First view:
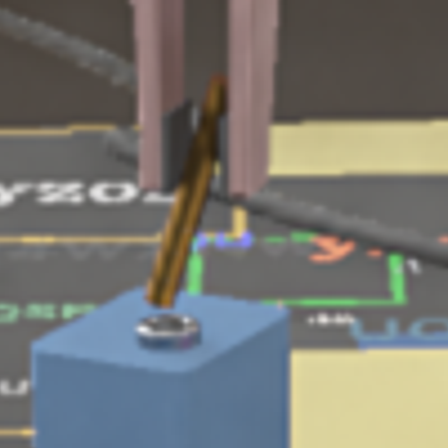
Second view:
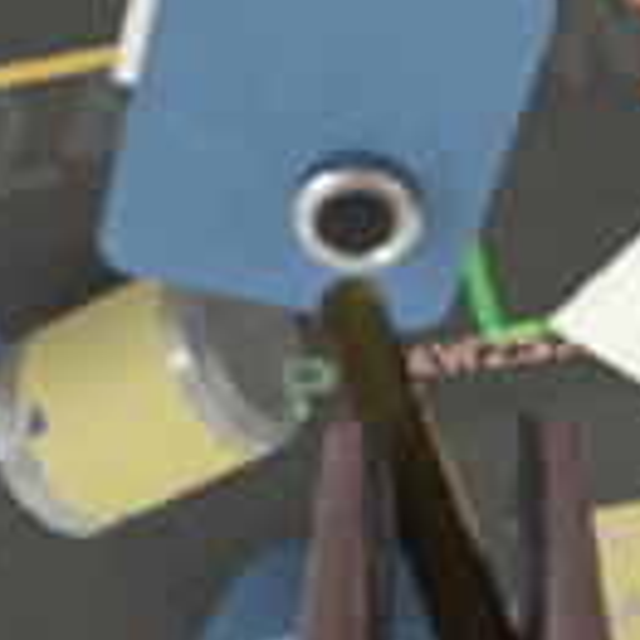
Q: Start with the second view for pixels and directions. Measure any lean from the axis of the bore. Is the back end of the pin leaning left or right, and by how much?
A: Right, 18°

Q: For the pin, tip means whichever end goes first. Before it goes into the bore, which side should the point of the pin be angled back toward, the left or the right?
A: It should be angled back toward the right.

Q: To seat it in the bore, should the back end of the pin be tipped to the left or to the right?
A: left

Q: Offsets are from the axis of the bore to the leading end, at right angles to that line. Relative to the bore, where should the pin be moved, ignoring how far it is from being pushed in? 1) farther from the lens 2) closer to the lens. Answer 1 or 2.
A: 2

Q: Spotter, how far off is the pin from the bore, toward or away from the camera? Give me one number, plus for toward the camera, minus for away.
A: -4.1 mm

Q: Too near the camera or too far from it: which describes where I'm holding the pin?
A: Too far from it.
